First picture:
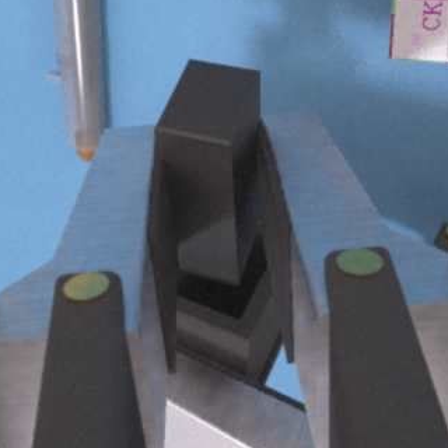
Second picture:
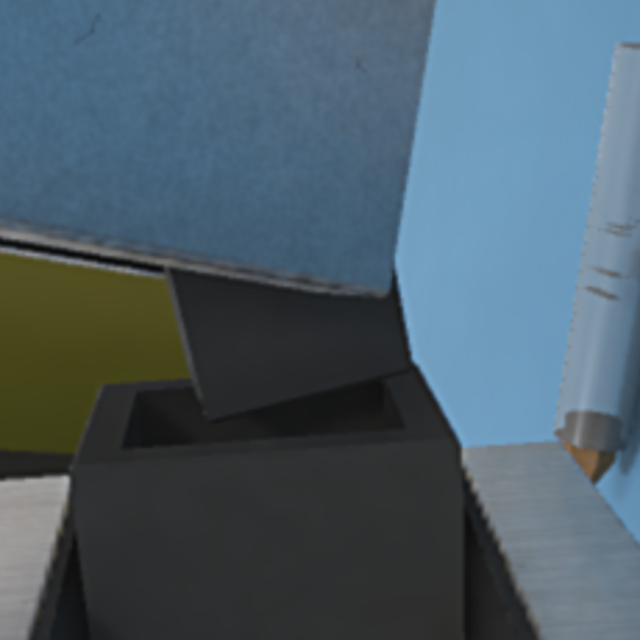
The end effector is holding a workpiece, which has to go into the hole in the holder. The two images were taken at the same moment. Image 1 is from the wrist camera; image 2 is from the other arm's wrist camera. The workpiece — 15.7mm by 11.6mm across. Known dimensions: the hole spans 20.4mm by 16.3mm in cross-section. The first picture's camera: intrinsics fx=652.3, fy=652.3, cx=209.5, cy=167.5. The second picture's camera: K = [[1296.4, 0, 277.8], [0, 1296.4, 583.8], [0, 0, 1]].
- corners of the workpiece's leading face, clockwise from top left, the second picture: (200, 391), (375, 345), (407, 373), (214, 423)
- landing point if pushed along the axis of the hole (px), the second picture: (300, 400)
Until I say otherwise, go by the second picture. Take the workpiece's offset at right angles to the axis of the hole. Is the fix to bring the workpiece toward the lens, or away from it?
Toward the lens, 2 mm.
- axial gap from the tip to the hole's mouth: 0.001 m
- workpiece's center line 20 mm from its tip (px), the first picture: (216, 184)
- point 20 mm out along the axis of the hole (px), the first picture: (224, 191)
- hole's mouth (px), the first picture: (221, 264)
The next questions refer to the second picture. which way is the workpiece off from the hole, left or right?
right
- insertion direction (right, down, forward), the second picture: [0.07, 0.92, 0.39]
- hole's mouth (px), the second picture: (261, 408)
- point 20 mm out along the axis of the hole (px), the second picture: (241, 134)
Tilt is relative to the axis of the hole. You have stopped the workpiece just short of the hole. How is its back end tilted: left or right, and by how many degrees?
Left, 9°
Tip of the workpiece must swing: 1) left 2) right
1
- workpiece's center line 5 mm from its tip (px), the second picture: (285, 319)
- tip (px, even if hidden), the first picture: (221, 246)
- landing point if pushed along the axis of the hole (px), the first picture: (221, 250)
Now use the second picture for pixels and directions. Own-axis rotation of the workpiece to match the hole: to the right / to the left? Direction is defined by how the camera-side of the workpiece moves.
left
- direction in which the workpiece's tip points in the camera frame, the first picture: [0.06, 0.63, 0.78]
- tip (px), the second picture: (299, 382)
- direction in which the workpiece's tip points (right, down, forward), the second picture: [0.22, 0.90, 0.38]
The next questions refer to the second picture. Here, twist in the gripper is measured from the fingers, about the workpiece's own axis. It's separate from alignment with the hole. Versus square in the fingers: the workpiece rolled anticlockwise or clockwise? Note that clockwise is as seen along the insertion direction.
clockwise
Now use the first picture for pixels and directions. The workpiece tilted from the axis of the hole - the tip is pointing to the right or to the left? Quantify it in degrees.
4 degrees right
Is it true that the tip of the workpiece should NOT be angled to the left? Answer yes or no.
no
